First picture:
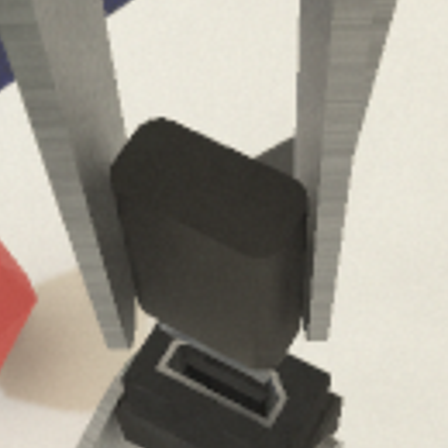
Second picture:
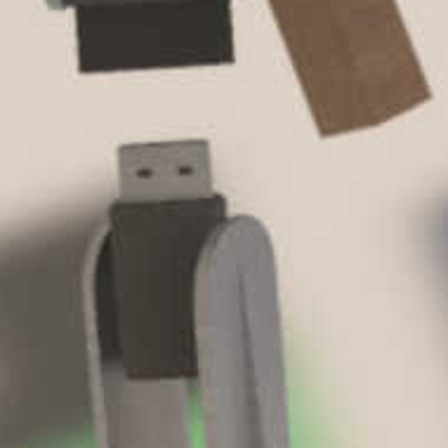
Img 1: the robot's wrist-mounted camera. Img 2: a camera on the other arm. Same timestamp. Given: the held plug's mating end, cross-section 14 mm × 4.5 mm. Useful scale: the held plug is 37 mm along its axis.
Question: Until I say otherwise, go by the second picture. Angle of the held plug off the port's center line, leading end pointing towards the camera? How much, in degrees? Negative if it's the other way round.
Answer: 0.0
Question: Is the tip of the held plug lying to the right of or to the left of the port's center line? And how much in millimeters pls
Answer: 0 mm
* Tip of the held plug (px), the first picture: (222, 341)
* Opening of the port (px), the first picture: (225, 375)
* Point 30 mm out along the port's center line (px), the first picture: (216, 273)
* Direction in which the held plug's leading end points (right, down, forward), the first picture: [-0.03, 0.44, 0.90]
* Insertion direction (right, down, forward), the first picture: [-0.03, 0.44, 0.90]
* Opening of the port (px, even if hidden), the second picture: (157, 68)
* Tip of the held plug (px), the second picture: (163, 142)
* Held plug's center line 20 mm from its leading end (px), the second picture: (172, 267)
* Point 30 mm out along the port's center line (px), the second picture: (172, 258)
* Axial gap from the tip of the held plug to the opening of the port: 11 mm
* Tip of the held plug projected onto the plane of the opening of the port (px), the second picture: (157, 68)
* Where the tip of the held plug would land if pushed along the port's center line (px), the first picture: (225, 376)
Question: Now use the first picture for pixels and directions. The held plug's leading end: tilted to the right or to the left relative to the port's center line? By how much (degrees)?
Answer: 0.0 degrees
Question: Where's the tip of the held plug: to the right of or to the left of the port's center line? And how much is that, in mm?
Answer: 0 mm
